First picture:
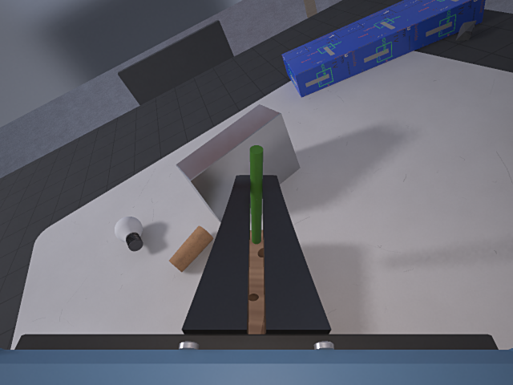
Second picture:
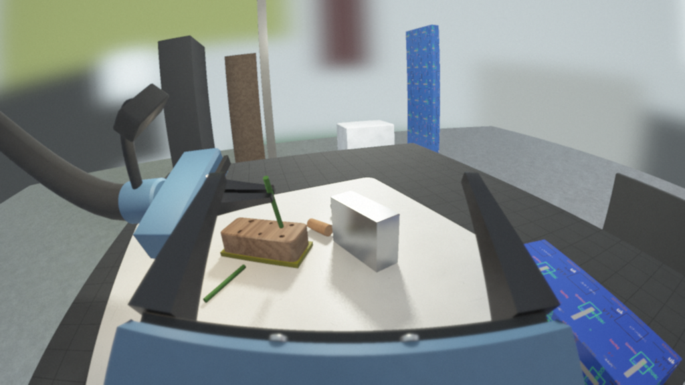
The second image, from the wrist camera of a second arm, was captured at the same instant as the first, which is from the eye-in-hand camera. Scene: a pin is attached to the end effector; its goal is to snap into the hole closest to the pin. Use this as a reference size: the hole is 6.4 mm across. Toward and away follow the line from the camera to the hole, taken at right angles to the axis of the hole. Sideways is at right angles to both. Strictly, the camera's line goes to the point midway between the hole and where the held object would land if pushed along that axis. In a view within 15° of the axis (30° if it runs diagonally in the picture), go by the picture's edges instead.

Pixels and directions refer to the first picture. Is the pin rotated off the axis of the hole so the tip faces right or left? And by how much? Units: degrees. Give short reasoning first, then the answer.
Tip at [256, 240]
50 mm back along its center line: [256, 177]
If it were straight, that would be at [217, 179]
The difference has a component of 33.2 px right
At about 2.27 px/mm, that's 33.2 / 2.27 = 14.6 mm
Its rear end leans asin(14.6 / 50) = 17° that way, so its tip points left
So: Left, 17 deg
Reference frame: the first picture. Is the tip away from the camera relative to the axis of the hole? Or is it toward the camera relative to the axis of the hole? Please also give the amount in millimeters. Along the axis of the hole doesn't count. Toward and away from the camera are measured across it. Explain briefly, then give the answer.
The first picture: tip at [256, 240], hole at [262, 252]
The second picture: tip at [281, 226], hole at [282, 236]
Let g be the gap along the axis, d the offset away from the first picture's camera, and s the offset to the right in the first picture
s ≈ 0.9 mm
In the first picture it looks 7.7 mm out along the axis: 0.6 g + 0.8 d = 7.7
In the second picture it looks 10.0 mm out along the axis: 0.89 g + 0.09 d - 0.46 s = 10.0
Solving: g = 11.6 mm, d = 0.9 mm
So: Away, 0.9 mm
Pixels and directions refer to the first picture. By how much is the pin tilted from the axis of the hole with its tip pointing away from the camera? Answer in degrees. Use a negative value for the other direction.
12
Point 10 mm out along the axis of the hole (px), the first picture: [256, 243]
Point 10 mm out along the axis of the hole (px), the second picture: [280, 227]
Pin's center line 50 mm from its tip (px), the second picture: [269, 190]
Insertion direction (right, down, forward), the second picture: [0.04, 0.94, 0.35]
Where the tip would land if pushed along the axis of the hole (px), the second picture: [282, 236]
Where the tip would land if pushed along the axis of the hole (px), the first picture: [263, 250]
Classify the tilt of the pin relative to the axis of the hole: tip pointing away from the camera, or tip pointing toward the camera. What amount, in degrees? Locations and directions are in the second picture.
Away, 19 deg
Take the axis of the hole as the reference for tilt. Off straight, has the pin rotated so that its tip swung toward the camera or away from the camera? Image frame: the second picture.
Away from the camera
